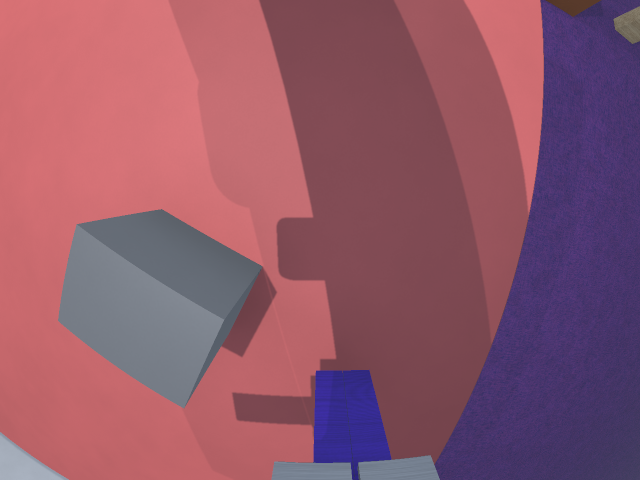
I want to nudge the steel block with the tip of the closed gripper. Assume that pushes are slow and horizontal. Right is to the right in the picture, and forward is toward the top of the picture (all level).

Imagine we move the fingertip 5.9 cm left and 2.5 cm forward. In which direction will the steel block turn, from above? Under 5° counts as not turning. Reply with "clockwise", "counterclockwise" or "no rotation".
clockwise

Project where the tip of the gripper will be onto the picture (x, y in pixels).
(208, 334)

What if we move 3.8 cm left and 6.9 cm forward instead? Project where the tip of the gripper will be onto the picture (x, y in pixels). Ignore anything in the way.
(247, 235)

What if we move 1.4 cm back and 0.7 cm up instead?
(341, 416)

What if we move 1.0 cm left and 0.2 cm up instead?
(319, 387)

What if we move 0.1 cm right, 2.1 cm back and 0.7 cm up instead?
(342, 428)

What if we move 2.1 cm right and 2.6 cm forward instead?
(392, 334)
